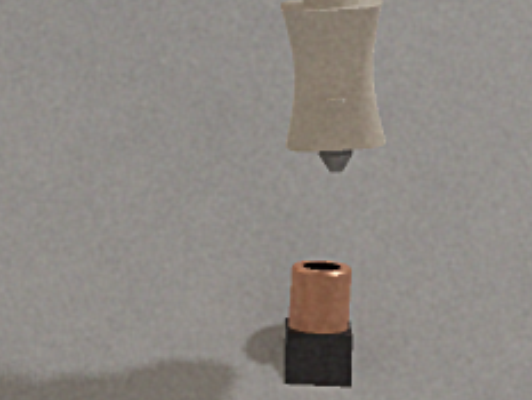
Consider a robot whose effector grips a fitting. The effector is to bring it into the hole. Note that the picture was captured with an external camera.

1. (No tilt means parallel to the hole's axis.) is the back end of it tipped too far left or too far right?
left
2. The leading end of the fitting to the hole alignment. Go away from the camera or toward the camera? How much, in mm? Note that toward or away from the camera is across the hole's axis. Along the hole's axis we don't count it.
Away, 7.5 mm
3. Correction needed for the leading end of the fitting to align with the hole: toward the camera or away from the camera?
Away
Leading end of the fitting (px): (336, 171)
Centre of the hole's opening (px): (321, 266)
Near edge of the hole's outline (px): (321, 270)
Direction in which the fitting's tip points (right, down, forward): [0.07, 0.94, 0.32]
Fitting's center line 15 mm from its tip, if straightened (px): (341, 87)
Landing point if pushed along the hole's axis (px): (329, 275)
